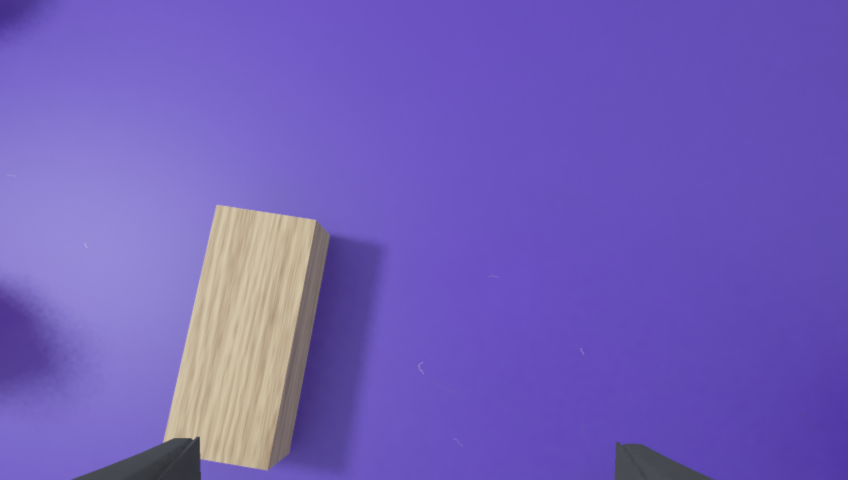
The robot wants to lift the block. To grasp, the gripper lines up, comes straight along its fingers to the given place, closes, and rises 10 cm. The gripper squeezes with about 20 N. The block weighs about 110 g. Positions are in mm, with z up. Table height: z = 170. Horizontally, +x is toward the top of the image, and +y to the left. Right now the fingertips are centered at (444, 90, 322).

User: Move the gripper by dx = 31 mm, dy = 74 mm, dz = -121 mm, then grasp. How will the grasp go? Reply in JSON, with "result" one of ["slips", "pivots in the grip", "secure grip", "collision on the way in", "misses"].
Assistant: {"result": "secure grip"}
